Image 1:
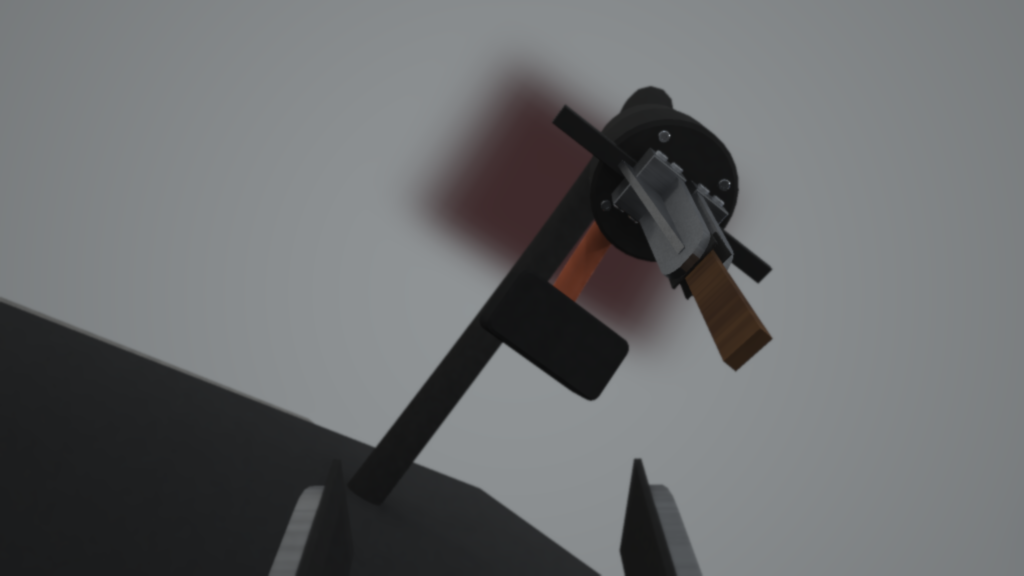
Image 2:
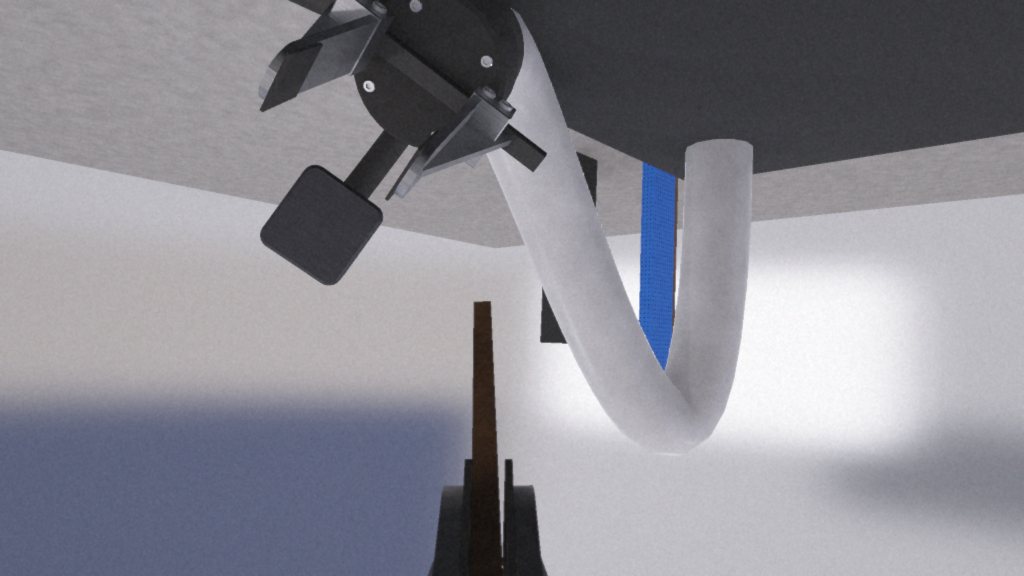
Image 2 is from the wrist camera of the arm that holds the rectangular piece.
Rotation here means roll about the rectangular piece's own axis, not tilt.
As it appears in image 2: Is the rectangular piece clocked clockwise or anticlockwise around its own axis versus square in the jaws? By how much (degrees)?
2° anticlockwise
